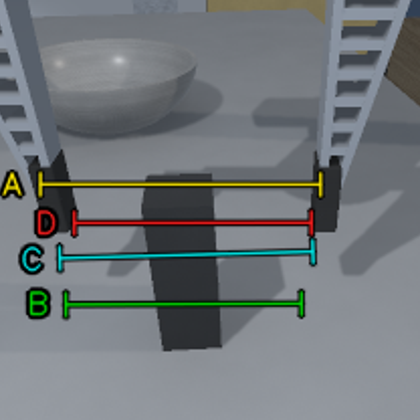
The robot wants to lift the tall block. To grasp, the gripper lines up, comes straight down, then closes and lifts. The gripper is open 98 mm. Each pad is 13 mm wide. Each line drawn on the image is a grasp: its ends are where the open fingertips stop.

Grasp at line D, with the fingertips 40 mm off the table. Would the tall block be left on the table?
Yes.
